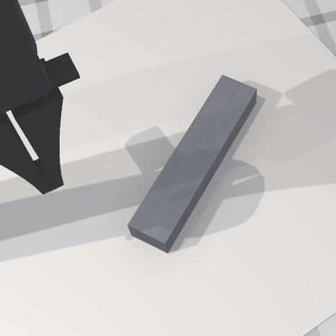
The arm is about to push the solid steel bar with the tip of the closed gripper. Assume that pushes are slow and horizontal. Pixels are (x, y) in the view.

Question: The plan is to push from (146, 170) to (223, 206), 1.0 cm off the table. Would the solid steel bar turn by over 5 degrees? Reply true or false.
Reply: true
